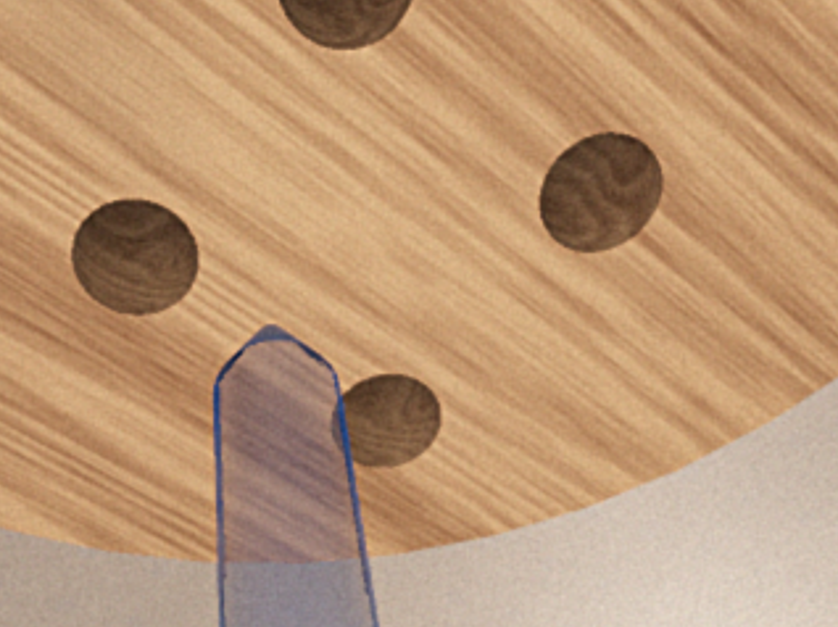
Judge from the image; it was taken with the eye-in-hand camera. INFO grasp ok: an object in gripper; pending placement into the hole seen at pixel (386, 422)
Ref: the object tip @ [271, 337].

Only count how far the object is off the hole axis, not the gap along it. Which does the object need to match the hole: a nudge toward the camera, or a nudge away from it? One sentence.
It needs a nudge away from the camera.
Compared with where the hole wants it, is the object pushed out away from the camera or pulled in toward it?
Pulled in
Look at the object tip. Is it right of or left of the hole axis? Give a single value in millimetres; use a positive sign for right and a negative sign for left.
-10.5
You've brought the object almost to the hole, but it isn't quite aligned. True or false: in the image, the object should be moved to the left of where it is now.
False
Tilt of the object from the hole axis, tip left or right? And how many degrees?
right, 1°
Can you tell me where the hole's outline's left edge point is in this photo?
[331, 432]
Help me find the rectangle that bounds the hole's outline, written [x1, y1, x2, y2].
[330, 373, 441, 468]
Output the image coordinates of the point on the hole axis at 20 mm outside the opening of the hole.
[411, 529]
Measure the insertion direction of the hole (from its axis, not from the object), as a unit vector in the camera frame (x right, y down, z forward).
[-0.11, -0.66, 0.74]
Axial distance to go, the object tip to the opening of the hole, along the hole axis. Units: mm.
7.9 mm
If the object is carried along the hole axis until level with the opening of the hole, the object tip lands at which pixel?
[266, 299]
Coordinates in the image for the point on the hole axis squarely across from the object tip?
[395, 461]
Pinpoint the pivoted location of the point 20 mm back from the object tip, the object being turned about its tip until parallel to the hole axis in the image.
[285, 450]
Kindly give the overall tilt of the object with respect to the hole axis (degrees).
1°
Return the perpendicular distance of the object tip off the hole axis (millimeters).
20.9 mm
